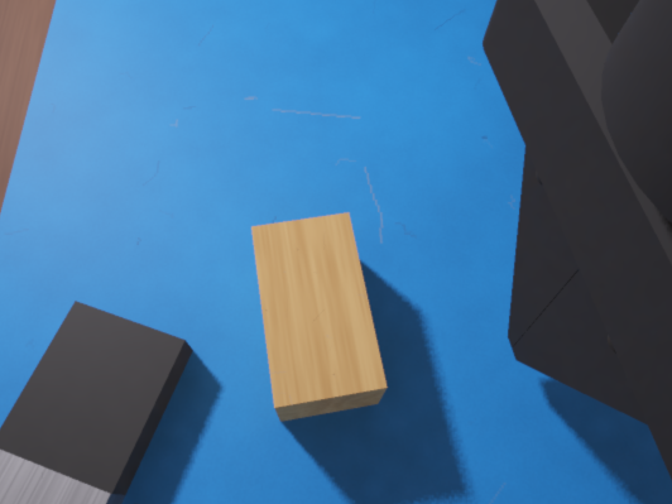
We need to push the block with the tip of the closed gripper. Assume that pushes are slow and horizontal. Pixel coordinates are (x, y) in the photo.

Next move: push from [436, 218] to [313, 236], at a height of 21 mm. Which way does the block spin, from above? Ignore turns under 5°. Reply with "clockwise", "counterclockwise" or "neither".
counterclockwise
